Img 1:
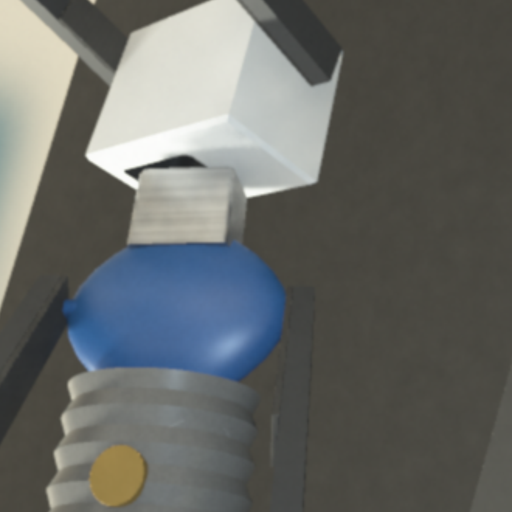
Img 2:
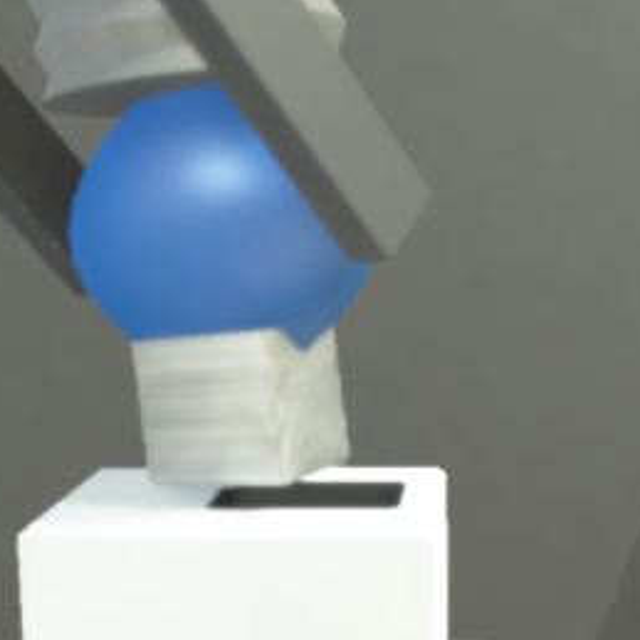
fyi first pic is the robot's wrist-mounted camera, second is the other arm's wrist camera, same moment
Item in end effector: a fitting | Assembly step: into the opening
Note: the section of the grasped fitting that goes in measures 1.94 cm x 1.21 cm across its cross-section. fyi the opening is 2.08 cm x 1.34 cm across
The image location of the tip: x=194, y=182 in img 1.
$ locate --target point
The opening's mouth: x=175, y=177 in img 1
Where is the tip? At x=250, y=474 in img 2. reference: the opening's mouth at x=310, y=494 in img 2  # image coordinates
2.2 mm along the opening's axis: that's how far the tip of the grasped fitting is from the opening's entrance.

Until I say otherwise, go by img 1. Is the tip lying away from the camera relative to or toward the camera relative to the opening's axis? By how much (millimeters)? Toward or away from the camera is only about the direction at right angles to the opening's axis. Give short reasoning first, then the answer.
Img 1: tip at x=194, y=182, opening at x=175, y=177
Img 2: tip at x=250, y=474, opening at x=310, y=494
Let g be the gap along the axis, d the offset away from img 1's camera, and s the offset to the right in img 1
s ≈ 4.0 mm
In img 1 it looks -0.2 mm out along the axis: 0.91 g + 0.42 d - 0.01 s = -0.2
In img 2 it looks -6.5 mm across the axis (right is positive): 0.87 d - 0.49 s = -6.5
Solving: g = 2.2 mm, d = -5.2 mm
Answer: Toward, 5.2 mm
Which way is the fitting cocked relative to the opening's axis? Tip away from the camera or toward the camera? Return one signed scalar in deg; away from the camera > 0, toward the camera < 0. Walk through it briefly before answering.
If it were straight, the fitting would be seen about 65° from end-on
It's seen about 62° from end-on
Its back end leans 65 - 62 = 3° toward the camera, so its tip points away from the camera
Answer: 3
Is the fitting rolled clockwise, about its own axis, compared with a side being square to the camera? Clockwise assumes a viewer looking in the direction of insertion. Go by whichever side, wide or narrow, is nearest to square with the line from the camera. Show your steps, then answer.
Across its tip, its midline runs from x=150, y=183 to x=239, y=180
Square to the camera, that would run from x=148, y=176 to x=240, y=187
So it's rolled about 19° counterclockwise
Answer: No
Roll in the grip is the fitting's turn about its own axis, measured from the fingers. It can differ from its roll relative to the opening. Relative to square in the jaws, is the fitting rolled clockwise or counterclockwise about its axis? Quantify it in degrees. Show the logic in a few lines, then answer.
Across its tip, its midline runs from x=150, y=183 to x=239, y=180
Square in the fingers, that would run from x=149, y=180 to x=240, y=183
So it's rolled about 9° counterclockwise
Answer: Counterclockwise, 9°
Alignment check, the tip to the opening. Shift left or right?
Left
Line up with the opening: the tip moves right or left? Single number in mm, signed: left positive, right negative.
4.0
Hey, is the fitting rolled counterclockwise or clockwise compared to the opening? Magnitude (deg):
Clockwise, 29°
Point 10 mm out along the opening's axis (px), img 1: x=162, y=220
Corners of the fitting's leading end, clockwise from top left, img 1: x=141, y=169, x=232, y=166, x=245, y=193, x=159, y=196
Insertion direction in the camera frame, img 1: [0.18, -0.83, 0.53]
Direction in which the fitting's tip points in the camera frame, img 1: [0.05, -0.83, 0.55]
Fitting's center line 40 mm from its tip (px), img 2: x=201, y=109
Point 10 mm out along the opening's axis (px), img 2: x=308, y=405
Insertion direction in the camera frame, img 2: [0.00, 0.99, 0.14]
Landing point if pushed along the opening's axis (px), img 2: x=250, y=494
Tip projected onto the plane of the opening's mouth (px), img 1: x=197, y=172
